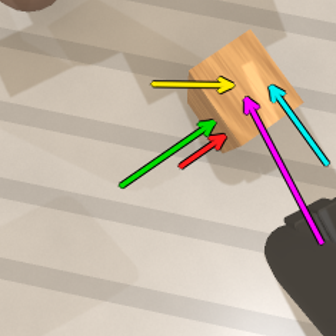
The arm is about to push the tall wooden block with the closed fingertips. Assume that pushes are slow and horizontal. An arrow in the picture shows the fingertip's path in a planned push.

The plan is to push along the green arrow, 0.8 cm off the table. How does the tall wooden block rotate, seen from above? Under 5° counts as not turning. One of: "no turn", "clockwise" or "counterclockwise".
no turn
